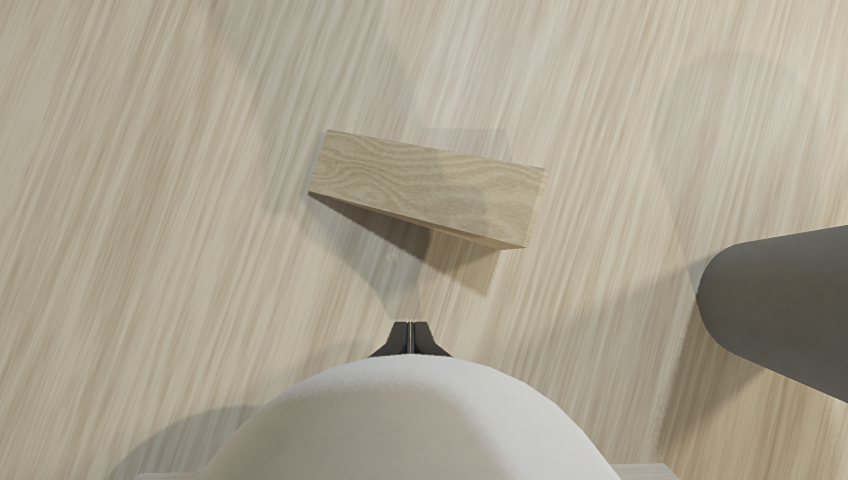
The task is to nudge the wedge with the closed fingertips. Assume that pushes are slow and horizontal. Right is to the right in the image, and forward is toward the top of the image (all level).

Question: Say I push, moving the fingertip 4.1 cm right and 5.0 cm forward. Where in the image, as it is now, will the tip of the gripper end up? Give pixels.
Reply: [501, 225]

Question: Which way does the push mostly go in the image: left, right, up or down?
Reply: up

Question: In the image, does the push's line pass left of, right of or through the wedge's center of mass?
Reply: Right of it

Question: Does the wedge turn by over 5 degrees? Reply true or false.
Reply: true
